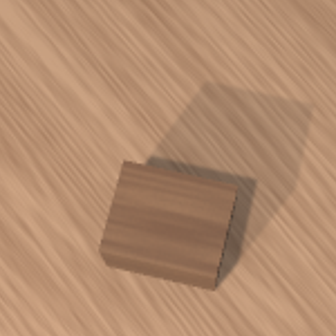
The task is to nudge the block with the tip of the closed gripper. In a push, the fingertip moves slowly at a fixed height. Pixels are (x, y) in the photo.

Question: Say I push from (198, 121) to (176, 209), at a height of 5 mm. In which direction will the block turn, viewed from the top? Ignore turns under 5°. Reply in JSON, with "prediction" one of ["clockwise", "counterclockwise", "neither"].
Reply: {"prediction": "neither"}
